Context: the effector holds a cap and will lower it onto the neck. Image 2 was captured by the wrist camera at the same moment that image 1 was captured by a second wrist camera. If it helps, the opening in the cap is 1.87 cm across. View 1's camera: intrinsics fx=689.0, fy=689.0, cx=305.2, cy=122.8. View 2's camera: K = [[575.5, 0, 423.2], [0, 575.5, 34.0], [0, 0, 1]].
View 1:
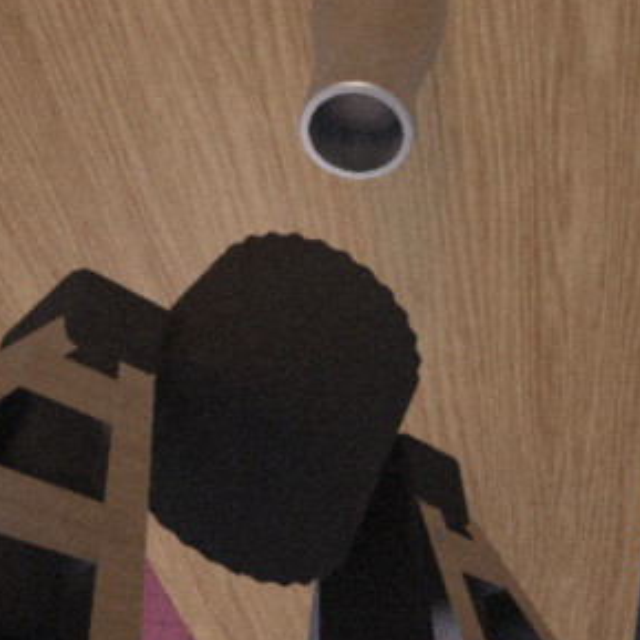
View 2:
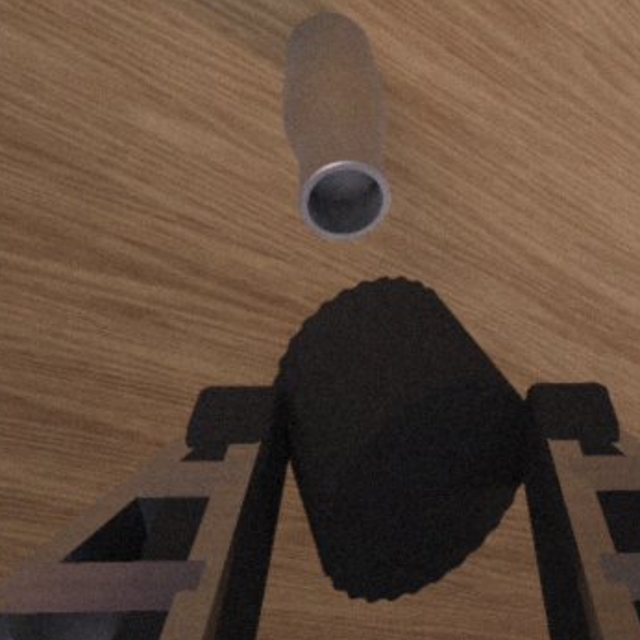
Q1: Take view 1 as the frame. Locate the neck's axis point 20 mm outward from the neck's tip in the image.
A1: (338, 223)
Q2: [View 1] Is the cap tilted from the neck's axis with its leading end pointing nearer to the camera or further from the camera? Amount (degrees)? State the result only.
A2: Further, 5°
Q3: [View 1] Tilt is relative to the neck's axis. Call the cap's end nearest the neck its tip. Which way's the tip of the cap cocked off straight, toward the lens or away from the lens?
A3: Away
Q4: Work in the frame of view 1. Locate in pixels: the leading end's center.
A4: (308, 332)
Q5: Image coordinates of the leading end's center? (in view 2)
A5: (367, 363)
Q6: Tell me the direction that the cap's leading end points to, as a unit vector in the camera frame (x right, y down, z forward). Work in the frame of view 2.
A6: [-0.46, -0.19, 0.87]
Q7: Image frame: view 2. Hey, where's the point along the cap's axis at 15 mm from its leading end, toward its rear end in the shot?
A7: (421, 461)
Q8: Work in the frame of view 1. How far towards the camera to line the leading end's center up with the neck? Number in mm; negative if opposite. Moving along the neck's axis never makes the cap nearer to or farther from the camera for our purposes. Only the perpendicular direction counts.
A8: 0.6
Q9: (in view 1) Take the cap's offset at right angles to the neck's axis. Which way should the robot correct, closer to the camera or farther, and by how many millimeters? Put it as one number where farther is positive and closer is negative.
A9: -0.6 mm
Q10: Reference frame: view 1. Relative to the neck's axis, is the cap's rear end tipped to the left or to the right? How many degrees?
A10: Left, 17°
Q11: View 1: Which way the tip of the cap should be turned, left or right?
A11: It should be turned to the left.
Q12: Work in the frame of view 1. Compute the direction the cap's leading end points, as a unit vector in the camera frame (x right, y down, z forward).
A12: [0.43, -0.39, 0.82]
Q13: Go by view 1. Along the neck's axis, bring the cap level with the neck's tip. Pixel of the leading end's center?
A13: (348, 136)
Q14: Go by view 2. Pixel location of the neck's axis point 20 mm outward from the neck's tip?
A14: (354, 277)
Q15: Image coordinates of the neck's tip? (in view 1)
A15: (355, 134)
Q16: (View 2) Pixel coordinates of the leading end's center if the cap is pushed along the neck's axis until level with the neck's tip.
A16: (347, 197)
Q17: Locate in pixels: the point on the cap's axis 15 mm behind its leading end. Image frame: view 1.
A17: (234, 443)
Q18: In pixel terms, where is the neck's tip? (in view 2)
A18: (345, 202)
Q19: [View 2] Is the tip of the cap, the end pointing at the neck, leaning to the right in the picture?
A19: No
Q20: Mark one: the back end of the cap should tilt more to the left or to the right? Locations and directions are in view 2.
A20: left
